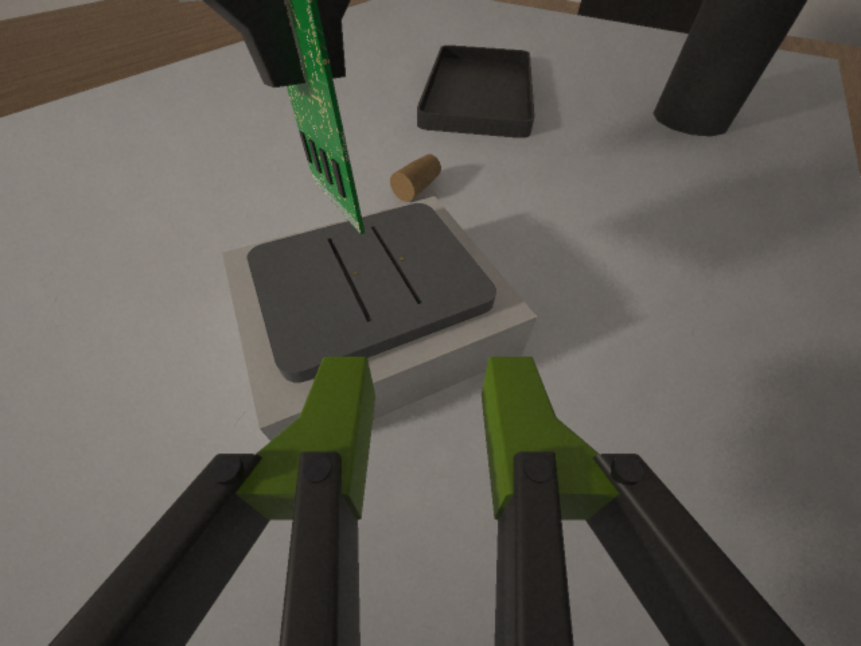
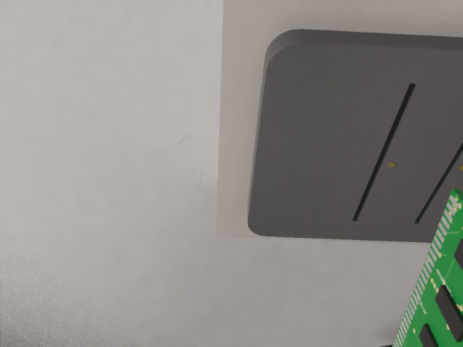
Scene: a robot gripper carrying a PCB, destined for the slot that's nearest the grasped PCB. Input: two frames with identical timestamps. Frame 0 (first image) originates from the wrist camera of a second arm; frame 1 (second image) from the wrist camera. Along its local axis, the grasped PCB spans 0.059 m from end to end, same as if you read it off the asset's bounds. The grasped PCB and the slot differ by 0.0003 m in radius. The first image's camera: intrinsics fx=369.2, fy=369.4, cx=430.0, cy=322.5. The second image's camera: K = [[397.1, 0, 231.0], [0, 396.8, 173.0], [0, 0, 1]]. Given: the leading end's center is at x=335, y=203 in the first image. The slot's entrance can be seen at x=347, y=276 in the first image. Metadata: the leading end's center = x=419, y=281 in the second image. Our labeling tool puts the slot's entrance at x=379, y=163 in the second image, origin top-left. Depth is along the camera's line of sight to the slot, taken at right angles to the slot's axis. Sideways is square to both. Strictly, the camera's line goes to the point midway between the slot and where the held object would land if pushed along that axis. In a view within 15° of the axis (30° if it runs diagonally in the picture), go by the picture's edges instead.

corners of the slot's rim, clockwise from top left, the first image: x=327, y=239, x=331, y=238, x=372, y=319, x=367, y=321
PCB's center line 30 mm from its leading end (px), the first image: x=313, y=115
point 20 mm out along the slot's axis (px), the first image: x=340, y=242
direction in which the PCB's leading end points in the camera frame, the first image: [0.07, 0.74, 0.66]
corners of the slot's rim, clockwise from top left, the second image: x=409, y=84, x=417, y=84, x=358, y=220, x=352, y=220
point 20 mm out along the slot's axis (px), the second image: x=396, y=211
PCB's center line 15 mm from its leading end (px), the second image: x=444, y=333
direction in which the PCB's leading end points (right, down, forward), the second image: [0.01, -0.56, 0.83]
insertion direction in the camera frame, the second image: [0.01, -0.71, 0.71]
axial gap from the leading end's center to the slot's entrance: 41.3 mm
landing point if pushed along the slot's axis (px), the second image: x=379, y=170
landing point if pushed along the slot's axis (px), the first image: x=351, y=279
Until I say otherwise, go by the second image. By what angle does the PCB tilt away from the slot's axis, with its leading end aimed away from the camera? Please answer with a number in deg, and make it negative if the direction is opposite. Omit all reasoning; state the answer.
10
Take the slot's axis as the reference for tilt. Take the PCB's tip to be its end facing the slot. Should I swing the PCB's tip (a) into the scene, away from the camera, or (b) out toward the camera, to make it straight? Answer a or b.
b
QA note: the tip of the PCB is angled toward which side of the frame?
Left
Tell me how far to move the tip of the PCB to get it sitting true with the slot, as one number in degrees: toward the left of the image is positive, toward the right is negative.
-5°
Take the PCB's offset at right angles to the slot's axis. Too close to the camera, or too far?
Too far.
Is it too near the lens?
No
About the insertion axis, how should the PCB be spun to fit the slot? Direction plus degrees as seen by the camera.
CW 3°
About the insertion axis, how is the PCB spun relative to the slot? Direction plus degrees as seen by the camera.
CCW 3°
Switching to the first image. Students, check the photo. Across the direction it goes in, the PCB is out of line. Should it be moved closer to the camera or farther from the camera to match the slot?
Farther
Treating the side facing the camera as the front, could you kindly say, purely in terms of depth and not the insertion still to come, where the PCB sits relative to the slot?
In front of it
